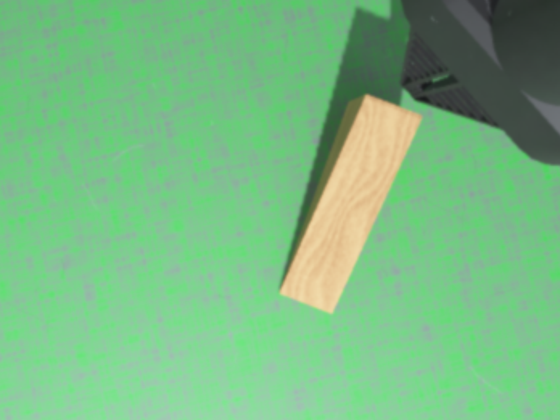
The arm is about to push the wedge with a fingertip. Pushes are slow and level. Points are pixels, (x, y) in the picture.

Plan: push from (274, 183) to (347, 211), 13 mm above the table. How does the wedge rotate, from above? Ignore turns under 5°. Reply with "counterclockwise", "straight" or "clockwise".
counterclockwise
